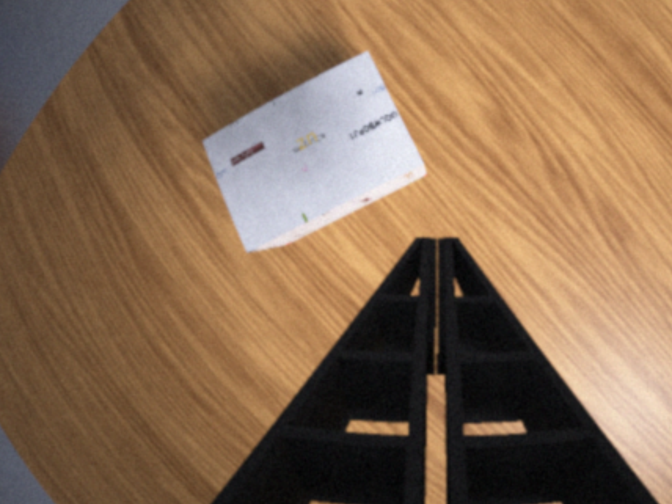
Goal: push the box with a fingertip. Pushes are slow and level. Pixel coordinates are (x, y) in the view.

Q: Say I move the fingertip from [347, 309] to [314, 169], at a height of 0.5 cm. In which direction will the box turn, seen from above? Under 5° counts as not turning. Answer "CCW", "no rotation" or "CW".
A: CW
